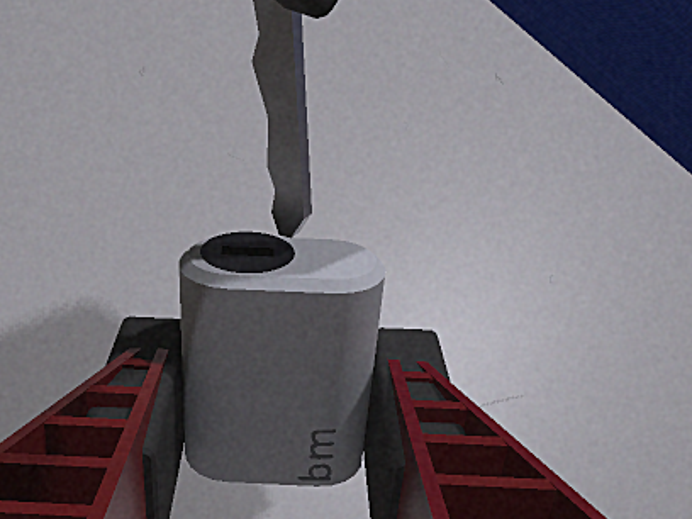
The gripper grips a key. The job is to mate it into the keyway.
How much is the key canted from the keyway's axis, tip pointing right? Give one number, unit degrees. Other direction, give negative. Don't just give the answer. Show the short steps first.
Tip at (289, 233)
20 mm back along its center line: (277, 74)
If it were straight, that would be at (297, 73)
The difference has a component of 19.2 px left
At about 8.69 px/mm, that's 19.2 / 8.69 = 2.2 mm
Its tail end leans asin(2.2 / 20) = 6° that way, so its tip points right
Answer: +6

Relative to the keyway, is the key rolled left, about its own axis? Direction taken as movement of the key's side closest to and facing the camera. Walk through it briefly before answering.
Across its tip, its midline runs from (283, 232) to (295, 235)
Matched to the keyway, that would run from (282, 234) to (296, 233)
So it's rolled about 33° left
Answer: yes

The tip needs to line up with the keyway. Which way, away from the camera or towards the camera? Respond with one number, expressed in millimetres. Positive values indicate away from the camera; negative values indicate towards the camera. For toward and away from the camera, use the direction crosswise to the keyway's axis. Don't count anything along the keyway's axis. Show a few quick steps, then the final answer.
Tip at (289, 233), keyway at (247, 251)
Gap along the axis ≈ 1.8 mm
Pushed straight in, it lands at (288, 246)
Its miss has a component of 6.7 px away from the camera
Scale that way ≈ 3.36 px/mm
Offset = 6.7 / 3.36 = 2.0 mm
Answer: -2.0

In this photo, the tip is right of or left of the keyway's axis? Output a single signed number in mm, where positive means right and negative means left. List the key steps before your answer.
Tip at (289, 233), keyway at (247, 251)
Gap along the axis ≈ 1.8 mm
Pushed straight in, it lands at (288, 246)
Its miss has a component of 40.8 px right
Scale that way ≈ 7.75 px/mm
Offset = 40.8 / 7.75 = 5.3 mm
Answer: +5.3

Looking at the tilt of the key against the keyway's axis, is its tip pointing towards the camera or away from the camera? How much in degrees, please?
0°
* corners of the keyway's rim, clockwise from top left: (222, 246), (274, 248), (273, 257), (220, 254)
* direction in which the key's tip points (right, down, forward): [0.09, 0.83, 0.56]
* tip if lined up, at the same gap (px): (247, 239)
